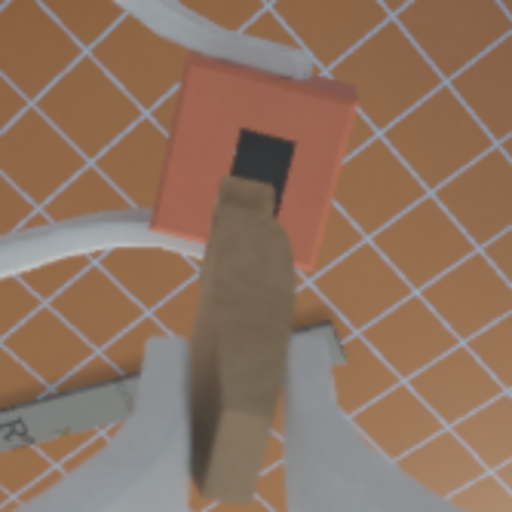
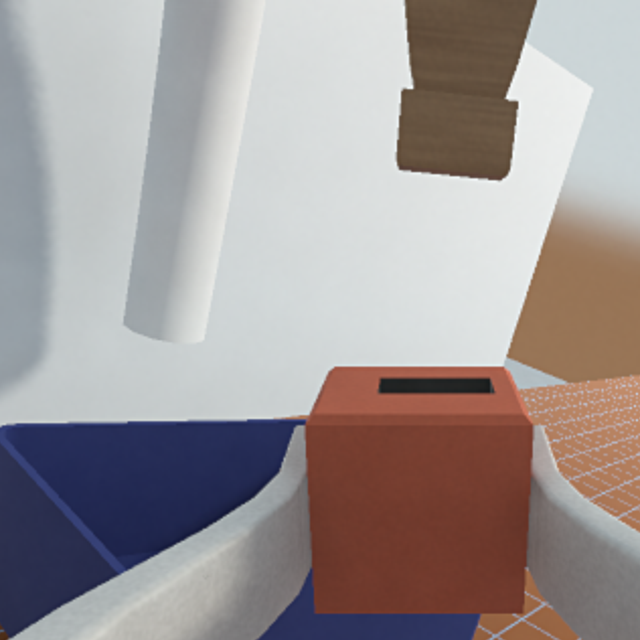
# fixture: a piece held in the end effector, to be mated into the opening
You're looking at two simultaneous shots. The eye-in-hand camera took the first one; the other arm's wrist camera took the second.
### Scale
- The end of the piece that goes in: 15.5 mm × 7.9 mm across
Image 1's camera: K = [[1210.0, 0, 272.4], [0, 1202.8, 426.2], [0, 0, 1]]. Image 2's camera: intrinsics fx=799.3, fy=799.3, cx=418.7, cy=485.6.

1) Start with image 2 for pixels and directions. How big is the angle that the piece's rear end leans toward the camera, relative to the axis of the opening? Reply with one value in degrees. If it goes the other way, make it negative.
-6
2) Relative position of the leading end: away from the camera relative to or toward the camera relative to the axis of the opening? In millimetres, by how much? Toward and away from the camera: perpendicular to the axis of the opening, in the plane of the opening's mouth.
Toward, 1.1 mm
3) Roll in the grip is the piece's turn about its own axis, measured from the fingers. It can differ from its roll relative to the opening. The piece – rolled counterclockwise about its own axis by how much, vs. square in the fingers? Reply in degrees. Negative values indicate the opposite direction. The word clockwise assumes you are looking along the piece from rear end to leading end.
-13
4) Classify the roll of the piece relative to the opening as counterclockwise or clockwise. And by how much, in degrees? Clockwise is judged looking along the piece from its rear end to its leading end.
Counterclockwise, 1°
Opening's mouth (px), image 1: x=256, y=184
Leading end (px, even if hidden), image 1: x=236, y=227
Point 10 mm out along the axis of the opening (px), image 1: x=253, y=193
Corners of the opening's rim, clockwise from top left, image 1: x=240, y=127, x=296, y=141, x=272, y=239, x=217, y=225
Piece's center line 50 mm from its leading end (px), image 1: x=236, y=361
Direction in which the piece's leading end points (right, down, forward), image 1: [-0.03, -0.46, 0.89]
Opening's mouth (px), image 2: x=435, y=385
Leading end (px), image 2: x=451, y=173
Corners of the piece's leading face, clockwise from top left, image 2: x=398, y=165, x=506, y=176, x=500, y=181, x=398, y=170
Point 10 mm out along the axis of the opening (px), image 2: x=436, y=320
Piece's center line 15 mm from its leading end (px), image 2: x=463, y=54
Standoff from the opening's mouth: 30.6 mm
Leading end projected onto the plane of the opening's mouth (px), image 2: x=448, y=387
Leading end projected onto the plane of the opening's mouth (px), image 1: x=247, y=193
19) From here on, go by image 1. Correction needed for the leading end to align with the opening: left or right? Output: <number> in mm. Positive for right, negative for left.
1.5
